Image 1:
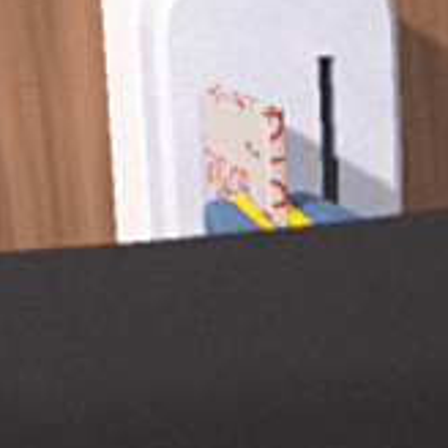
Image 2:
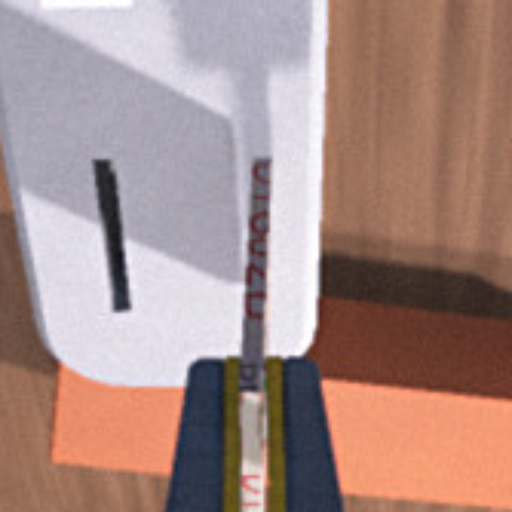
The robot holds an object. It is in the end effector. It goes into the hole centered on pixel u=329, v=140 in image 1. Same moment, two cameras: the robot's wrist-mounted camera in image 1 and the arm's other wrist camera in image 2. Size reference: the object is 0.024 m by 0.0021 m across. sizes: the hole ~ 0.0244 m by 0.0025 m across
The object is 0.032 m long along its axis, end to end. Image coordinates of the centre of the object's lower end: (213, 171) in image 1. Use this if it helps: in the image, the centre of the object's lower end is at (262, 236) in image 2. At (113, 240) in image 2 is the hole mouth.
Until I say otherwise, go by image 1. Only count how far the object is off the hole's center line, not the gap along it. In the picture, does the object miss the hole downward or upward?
It misses downward in the picture.
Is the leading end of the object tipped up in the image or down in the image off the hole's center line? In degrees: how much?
2° down
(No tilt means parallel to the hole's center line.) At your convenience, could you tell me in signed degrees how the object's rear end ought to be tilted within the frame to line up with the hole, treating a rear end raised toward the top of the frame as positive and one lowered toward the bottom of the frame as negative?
-2°
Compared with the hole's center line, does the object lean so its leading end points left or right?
Left
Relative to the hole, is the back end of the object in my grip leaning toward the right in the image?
Yes
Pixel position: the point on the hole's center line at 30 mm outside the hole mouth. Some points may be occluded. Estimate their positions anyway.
(402, 183)
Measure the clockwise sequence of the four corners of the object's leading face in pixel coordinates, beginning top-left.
(201, 85), (215, 84), (224, 253), (209, 255)
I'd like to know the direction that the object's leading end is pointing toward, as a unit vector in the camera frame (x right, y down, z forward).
[-0.07, -0.04, 1.00]
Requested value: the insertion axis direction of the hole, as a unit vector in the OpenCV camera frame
[-0.03, -0.07, 1.00]
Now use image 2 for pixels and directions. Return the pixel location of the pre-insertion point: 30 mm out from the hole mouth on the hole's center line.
(92, 444)
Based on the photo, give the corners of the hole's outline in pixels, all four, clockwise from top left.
(92, 160), (114, 159), (132, 311), (112, 312)
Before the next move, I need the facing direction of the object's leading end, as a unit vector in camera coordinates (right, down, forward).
[0.05, -0.76, 0.65]
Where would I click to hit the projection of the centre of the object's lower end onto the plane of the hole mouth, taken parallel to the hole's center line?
(262, 223)
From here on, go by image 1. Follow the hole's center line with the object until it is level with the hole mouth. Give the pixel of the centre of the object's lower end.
(210, 168)
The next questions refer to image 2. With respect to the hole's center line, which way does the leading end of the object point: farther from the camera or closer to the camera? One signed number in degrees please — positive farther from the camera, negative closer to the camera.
-2
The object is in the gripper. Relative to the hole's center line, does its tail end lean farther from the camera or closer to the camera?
Farther
